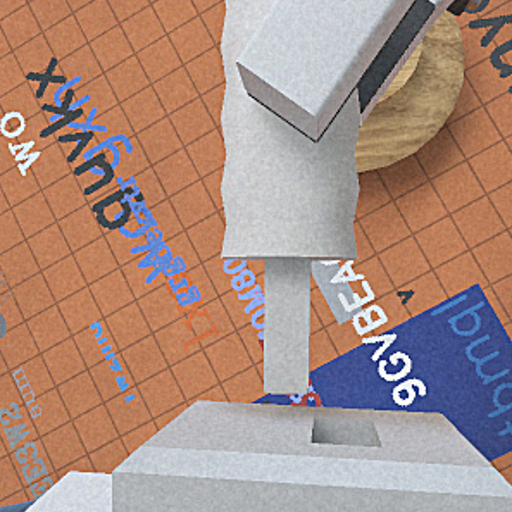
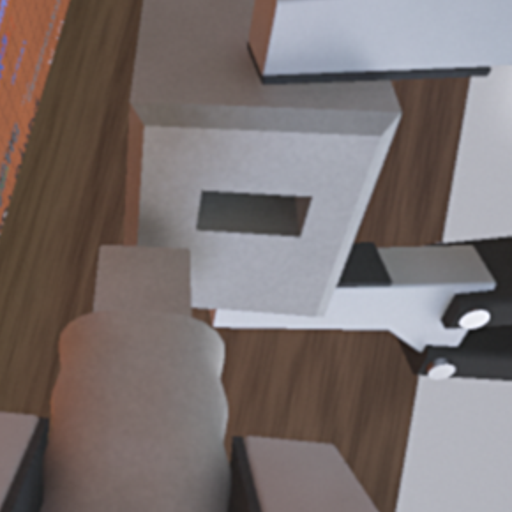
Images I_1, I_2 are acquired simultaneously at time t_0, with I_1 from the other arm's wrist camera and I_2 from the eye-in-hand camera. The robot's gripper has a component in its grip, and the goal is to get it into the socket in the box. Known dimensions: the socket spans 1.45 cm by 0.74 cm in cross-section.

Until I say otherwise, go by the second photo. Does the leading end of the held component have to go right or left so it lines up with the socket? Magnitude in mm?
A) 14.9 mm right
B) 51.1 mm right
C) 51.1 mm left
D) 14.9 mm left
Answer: A
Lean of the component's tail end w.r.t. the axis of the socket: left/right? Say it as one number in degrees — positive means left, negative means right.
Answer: -1
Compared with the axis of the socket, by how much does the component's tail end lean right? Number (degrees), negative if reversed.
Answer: 1
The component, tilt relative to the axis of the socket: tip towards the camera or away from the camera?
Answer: towards
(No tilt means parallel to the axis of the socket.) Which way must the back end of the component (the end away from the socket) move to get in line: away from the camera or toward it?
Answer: Toward it
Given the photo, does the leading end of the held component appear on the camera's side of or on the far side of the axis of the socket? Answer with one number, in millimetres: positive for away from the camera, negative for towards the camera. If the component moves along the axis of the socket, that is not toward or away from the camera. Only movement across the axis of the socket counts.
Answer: 6.0
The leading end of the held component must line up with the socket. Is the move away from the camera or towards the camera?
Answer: towards
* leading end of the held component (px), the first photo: (287, 386)
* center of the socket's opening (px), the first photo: (344, 430)
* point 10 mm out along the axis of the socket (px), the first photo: (348, 343)
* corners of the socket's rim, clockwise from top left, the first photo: (313, 417), (372, 420), (382, 447), (310, 443)
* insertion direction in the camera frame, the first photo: [-0.04, 0.99, 0.10]
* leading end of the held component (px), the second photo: (144, 259)
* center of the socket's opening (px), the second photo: (251, 214)
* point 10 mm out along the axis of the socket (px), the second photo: (255, 265)
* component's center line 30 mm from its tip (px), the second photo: (136, 443)
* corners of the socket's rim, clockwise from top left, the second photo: (201, 190), (312, 196), (300, 237), (195, 230)
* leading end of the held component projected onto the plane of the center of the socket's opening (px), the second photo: (145, 246)
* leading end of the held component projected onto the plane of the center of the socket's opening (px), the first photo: (287, 406)
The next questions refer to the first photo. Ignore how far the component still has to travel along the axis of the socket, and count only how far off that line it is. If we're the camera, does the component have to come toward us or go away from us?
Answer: toward us
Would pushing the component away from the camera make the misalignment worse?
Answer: Yes
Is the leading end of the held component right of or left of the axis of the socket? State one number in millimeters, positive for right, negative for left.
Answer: -7.3
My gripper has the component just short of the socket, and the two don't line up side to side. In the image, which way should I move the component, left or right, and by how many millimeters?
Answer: Right, 7.3 mm
